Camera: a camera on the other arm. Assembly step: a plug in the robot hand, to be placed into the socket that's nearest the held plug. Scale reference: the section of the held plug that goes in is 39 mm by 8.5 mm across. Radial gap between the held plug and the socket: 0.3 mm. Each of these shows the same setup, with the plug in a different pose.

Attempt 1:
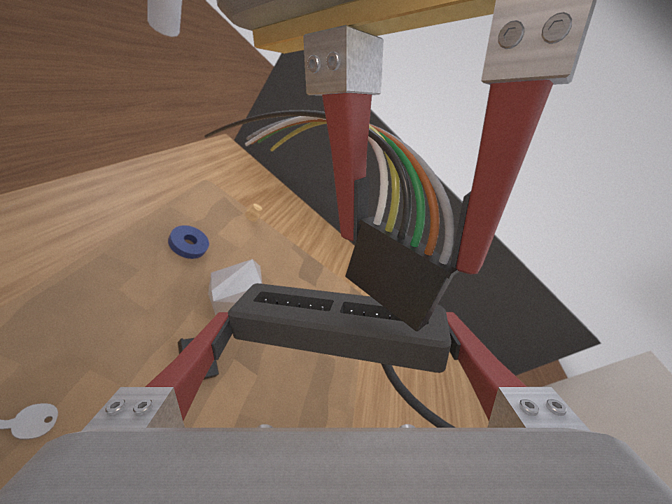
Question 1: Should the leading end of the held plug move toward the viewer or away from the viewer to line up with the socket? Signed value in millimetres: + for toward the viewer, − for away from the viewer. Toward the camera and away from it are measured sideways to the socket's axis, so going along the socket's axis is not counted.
-5.9
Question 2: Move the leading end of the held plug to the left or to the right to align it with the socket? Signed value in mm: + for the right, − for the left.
+0.5
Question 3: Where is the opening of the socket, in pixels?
(383, 312)

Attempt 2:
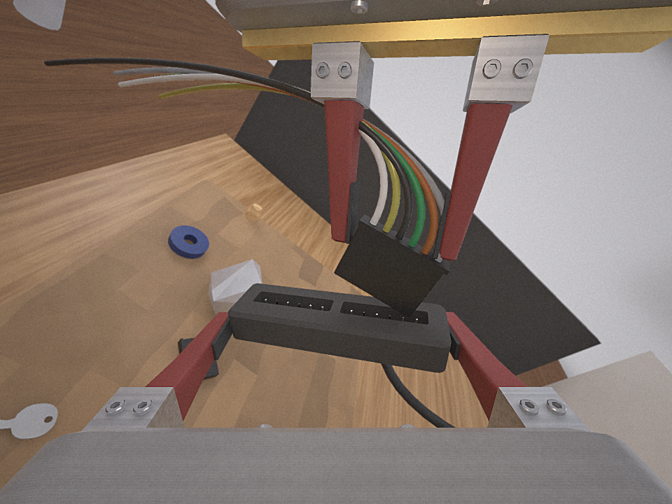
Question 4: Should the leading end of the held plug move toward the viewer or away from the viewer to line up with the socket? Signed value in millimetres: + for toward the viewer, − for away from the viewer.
+3.0
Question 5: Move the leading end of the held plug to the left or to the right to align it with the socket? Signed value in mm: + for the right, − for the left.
+5.5
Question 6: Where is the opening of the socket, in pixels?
(383, 312)

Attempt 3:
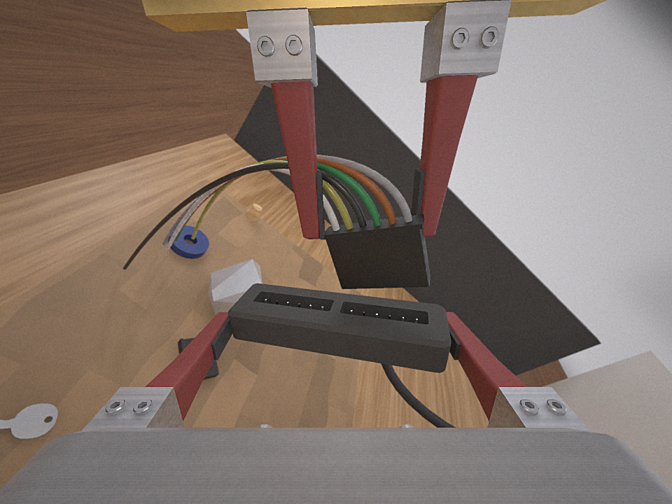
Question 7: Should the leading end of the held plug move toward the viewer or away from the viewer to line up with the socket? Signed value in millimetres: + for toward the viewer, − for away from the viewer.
+2.3
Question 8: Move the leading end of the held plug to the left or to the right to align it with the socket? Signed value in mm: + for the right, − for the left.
+0.5
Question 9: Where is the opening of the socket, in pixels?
(383, 312)

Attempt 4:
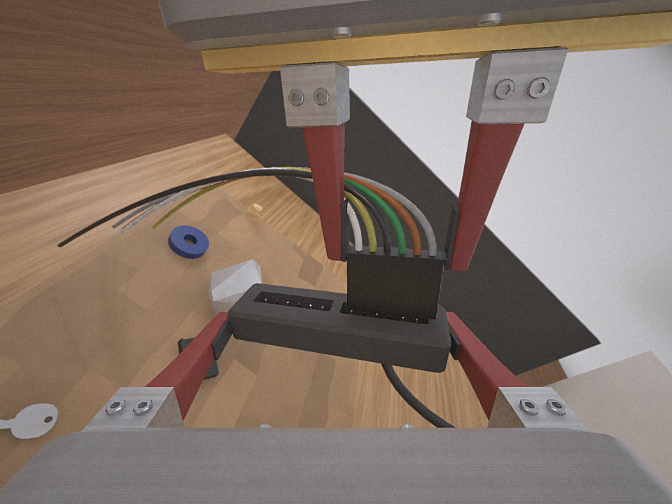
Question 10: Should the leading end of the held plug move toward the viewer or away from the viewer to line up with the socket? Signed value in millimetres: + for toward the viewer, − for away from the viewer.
0.0
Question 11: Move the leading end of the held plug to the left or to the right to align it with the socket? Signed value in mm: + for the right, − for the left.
-3.1
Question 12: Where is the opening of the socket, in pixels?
(383, 312)
